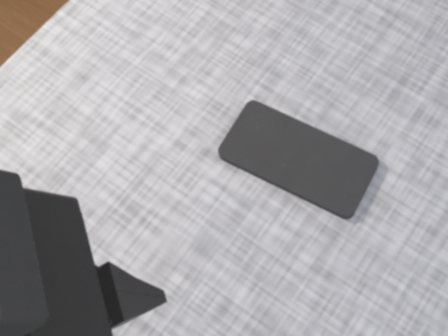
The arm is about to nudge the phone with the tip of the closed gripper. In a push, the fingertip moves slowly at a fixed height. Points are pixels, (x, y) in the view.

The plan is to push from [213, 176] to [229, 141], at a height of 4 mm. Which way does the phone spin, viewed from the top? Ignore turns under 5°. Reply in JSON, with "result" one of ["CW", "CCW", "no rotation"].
{"result": "CW"}
